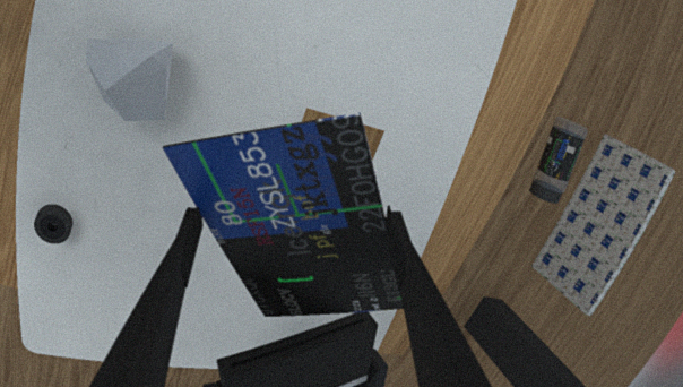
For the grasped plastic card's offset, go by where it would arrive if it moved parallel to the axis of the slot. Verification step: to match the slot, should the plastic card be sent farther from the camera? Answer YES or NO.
NO
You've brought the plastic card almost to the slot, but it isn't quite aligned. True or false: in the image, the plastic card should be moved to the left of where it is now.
True
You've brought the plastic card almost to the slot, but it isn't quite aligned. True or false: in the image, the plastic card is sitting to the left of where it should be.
False
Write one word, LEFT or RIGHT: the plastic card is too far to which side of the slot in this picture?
RIGHT
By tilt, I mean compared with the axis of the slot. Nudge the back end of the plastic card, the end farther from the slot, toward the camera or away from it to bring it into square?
Away from it
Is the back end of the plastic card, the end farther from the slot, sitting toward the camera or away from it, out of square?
Toward the camera
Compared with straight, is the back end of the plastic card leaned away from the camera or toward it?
Toward the camera
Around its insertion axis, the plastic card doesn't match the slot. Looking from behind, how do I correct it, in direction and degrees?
Counter-clockwise by 33°
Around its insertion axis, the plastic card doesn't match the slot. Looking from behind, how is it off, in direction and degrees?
Clockwise by 33°
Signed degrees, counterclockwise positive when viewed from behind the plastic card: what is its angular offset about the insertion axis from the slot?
-33
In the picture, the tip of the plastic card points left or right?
right
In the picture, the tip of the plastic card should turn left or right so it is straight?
left
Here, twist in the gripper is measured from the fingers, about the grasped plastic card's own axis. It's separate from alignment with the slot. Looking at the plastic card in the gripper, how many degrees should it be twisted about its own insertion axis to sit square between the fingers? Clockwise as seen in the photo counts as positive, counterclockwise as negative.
-7°
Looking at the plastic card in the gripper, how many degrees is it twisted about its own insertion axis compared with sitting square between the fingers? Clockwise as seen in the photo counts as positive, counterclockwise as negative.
7°
